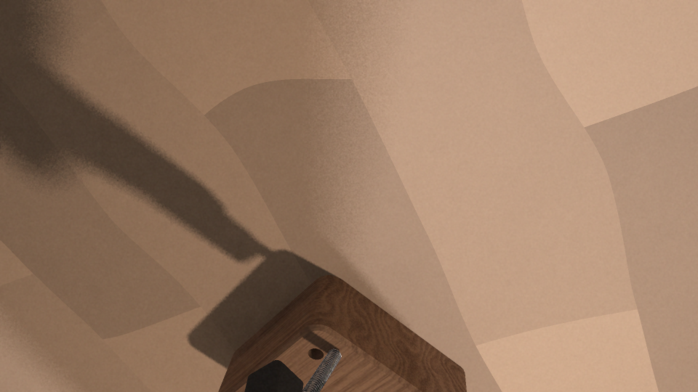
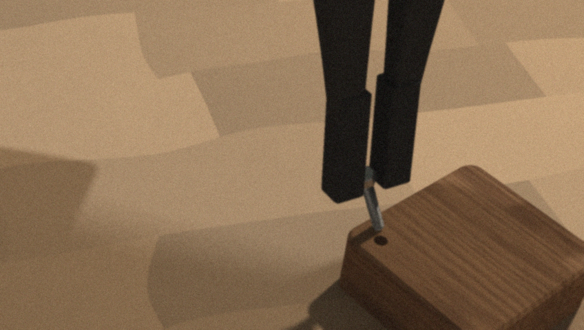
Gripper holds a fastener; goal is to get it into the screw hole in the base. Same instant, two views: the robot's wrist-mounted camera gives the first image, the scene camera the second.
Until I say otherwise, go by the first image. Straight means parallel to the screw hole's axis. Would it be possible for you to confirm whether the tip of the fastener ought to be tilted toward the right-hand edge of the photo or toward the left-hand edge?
It ought to be tilted toward the left-hand edge.

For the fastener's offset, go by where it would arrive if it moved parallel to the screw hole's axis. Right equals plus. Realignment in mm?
-5 mm

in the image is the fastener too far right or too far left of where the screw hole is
too far right

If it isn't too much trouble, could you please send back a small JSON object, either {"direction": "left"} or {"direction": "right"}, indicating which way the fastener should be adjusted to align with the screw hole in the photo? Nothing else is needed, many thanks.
{"direction": "left"}

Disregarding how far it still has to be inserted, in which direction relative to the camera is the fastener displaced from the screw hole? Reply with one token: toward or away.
toward

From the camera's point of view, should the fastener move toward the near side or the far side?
Toward the far side.

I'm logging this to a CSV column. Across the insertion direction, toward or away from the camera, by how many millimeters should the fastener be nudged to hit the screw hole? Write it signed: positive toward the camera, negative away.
-2

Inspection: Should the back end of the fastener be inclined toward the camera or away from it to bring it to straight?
The back end should be inclined 15° away from the camera.

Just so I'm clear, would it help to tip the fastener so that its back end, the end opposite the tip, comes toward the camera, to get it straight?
No
